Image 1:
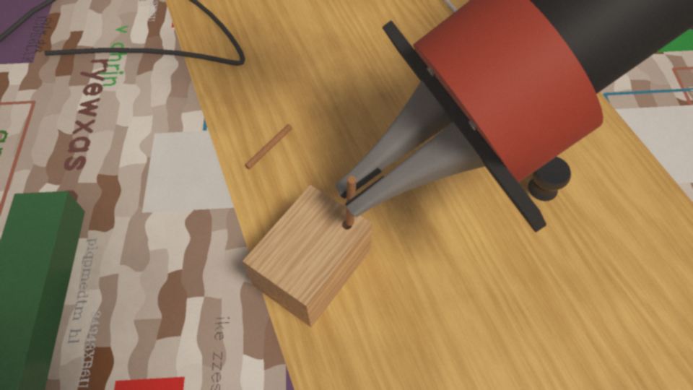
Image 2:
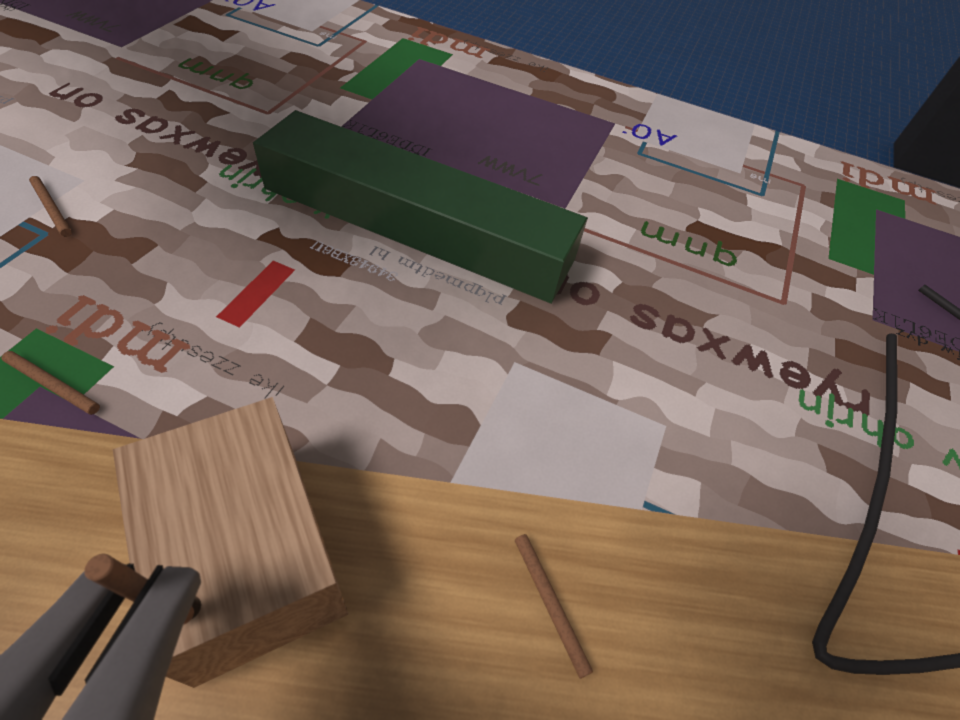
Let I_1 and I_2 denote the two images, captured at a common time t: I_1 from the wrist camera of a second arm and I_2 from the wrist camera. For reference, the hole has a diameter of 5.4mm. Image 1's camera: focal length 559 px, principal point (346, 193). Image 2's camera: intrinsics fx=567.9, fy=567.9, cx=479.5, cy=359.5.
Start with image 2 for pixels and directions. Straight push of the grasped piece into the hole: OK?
No. Shift the grasped piece 1.7 mm up in the image. Then push it straight in.
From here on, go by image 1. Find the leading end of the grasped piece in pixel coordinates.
(349, 222)
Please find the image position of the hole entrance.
(347, 225)
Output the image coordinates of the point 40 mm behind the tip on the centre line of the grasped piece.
(351, 180)
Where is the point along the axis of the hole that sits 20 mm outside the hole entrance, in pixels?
(346, 205)
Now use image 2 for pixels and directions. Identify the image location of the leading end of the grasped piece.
(184, 614)
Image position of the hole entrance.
(188, 607)
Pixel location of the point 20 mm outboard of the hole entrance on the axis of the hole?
(155, 583)
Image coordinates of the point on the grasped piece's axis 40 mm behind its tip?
(100, 567)
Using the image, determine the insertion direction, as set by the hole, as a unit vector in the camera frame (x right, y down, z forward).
[-0.09, 0.59, 0.80]
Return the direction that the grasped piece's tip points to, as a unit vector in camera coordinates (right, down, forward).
[-0.09, 0.56, 0.82]
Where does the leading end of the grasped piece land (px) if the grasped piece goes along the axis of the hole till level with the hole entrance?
(185, 616)
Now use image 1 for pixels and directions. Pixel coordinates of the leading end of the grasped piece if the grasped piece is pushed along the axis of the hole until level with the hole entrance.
(349, 223)
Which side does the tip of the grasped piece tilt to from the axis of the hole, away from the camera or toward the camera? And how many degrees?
Toward, 0.7°
